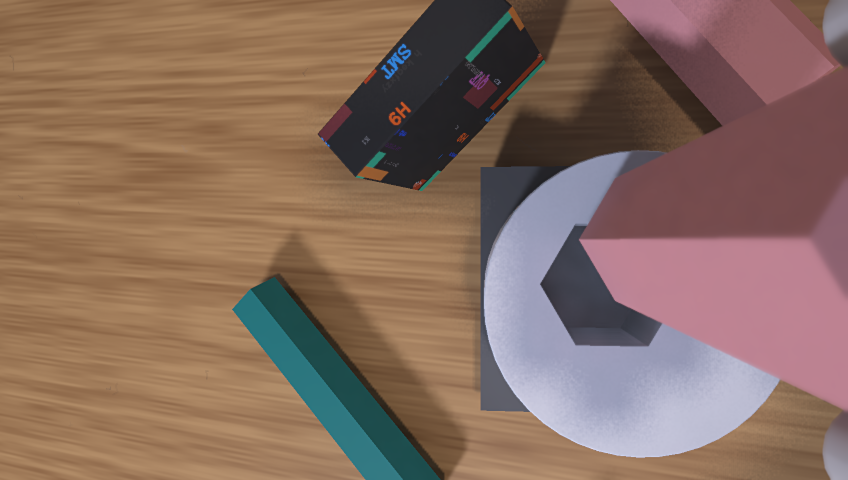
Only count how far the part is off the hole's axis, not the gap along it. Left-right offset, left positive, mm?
-10 mm

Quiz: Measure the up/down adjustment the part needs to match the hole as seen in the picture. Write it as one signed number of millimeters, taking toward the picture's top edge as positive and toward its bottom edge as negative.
-13 mm

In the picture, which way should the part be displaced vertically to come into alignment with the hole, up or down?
Down
